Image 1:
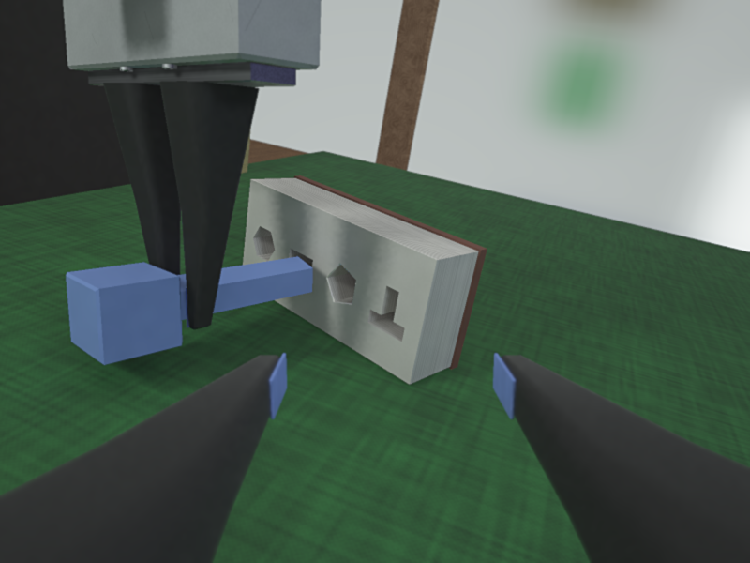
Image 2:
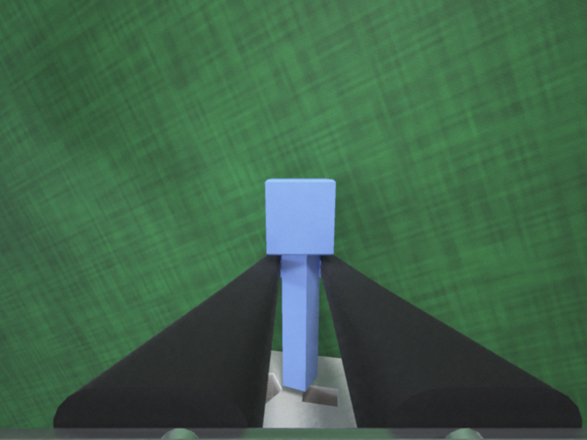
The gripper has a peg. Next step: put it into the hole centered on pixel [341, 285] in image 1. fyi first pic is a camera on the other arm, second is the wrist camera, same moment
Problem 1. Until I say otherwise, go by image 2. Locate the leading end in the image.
(298, 375)
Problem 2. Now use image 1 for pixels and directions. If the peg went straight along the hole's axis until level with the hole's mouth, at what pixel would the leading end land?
(314, 274)
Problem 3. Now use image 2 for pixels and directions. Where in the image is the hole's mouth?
(262, 387)
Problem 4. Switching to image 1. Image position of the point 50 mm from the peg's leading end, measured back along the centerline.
(216, 292)
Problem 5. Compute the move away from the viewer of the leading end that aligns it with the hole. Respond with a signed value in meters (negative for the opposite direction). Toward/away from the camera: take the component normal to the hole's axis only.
-0.0185
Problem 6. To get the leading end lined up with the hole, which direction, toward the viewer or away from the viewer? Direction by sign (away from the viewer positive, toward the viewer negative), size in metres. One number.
-0.0185
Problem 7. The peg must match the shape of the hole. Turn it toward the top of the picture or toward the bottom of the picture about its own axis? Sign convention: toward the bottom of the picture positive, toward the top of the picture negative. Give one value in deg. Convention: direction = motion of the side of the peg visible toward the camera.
9.0
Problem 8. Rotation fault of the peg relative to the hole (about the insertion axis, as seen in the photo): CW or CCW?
CCW
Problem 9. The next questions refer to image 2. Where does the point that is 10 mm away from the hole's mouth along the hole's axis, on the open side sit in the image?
(262, 371)
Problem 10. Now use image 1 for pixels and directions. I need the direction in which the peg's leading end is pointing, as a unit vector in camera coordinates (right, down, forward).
[0.68, -0.15, 0.72]
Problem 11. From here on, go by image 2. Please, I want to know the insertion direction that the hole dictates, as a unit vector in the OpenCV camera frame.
[0.00, 0.98, 0.18]
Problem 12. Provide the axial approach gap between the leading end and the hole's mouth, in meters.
0.0089 m
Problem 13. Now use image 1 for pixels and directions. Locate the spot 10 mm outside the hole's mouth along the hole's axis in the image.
(326, 288)
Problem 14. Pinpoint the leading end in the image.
(301, 276)
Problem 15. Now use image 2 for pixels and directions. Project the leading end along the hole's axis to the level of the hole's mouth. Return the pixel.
(298, 389)
